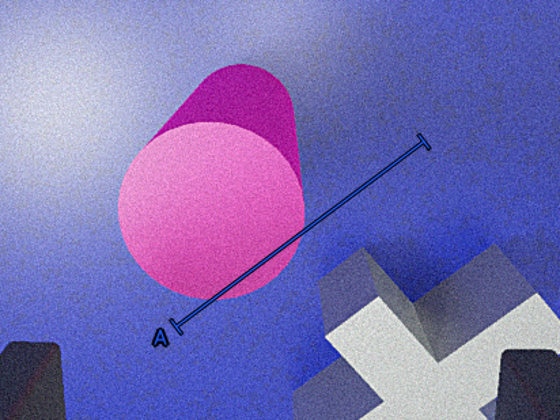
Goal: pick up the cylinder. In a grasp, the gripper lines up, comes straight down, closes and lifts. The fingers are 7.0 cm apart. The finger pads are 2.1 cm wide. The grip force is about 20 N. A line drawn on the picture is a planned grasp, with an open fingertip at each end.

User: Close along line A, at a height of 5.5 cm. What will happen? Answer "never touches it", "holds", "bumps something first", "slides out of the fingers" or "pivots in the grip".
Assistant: slides out of the fingers
